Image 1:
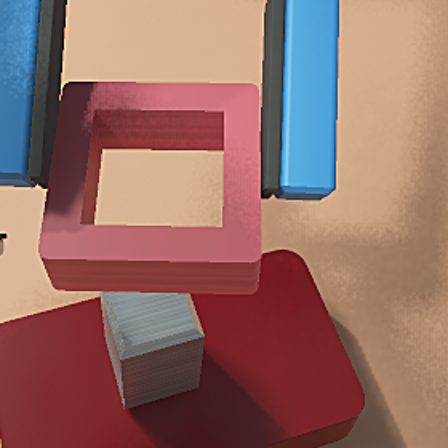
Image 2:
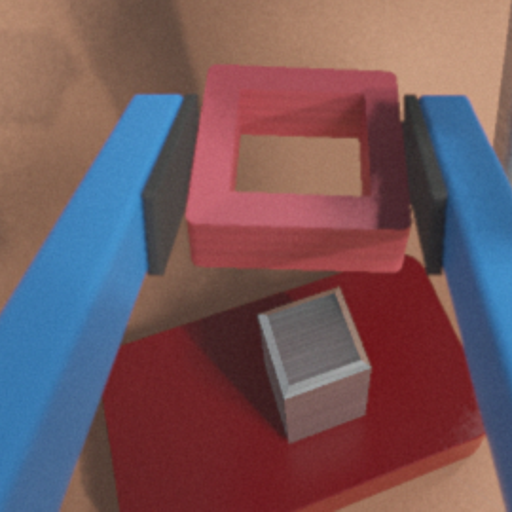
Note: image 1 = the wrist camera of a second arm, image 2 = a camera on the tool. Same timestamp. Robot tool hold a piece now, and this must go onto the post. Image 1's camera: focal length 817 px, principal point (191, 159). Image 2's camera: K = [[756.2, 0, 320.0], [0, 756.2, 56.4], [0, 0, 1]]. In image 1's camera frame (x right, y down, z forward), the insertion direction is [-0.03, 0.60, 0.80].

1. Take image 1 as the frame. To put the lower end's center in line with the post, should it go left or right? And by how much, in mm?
1 mm left

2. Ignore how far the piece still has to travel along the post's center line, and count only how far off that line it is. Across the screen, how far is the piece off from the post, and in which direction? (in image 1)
1 mm to the right

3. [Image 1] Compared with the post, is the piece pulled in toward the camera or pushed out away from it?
Pulled in

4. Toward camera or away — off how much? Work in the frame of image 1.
5 mm toward the camera.

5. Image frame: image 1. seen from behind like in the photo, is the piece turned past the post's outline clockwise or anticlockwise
clockwise

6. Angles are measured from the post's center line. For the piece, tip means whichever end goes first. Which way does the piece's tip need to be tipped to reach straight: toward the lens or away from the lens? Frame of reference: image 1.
Toward the lens, by 4°.

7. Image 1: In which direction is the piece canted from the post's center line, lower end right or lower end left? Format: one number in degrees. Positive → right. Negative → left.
4

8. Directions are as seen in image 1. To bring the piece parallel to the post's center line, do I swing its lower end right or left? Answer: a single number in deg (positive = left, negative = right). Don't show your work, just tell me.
4
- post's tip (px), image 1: (150, 306)
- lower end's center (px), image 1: (159, 202)
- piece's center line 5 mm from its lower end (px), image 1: (157, 184)
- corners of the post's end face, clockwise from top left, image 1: (107, 284), (174, 267), (195, 328), (125, 348)
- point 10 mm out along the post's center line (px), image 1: (150, 280)
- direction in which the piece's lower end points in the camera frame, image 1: [0.03, 0.54, 0.84]
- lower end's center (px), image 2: (298, 184)
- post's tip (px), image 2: (313, 337)
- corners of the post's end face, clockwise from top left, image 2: (267, 315), (335, 292), (361, 359), (289, 385)
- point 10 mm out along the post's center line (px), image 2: (312, 313)
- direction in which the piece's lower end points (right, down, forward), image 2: [-0.06, 0.73, 0.69]
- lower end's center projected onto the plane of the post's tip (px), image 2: (303, 311)
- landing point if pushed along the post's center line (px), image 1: (158, 330)
